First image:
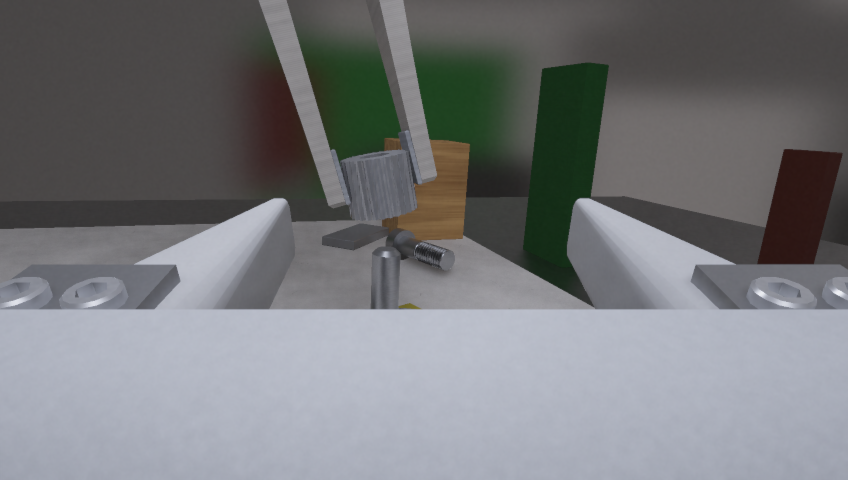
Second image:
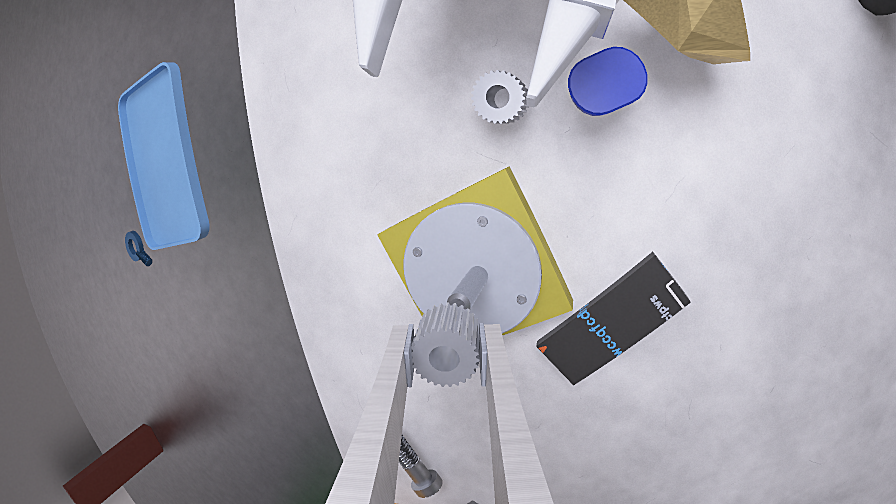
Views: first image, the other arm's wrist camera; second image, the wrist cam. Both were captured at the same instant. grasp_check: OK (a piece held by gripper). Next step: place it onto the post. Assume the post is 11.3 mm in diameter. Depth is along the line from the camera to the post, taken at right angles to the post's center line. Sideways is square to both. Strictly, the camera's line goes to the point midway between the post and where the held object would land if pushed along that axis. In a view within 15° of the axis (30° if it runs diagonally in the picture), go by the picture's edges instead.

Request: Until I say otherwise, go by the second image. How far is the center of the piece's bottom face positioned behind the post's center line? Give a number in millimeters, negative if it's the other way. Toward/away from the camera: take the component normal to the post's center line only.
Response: +4.2
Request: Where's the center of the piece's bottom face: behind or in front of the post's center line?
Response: Behind
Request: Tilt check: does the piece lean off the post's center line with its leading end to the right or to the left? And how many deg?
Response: Left, 10°
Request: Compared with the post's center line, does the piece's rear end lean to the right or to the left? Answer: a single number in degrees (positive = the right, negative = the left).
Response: +10
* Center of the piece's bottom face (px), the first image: (384, 211)
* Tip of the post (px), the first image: (386, 248)
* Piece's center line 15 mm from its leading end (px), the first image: (377, 174)
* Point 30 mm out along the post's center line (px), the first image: (389, 172)
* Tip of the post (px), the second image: (457, 306)
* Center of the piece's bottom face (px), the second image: (449, 330)
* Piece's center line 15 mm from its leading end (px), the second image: (446, 348)
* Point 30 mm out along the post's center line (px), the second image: (435, 337)
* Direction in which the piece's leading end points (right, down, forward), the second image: [0.10, -0.31, 0.95]
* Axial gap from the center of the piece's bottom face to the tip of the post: 14.0 mm
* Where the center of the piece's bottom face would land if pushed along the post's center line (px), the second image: (458, 316)
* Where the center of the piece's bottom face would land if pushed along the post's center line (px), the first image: (383, 245)
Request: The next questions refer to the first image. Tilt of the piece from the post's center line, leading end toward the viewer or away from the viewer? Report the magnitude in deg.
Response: Away, 1°
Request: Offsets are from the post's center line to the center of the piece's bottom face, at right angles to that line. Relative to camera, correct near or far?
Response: Near
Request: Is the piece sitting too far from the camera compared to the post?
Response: Yes
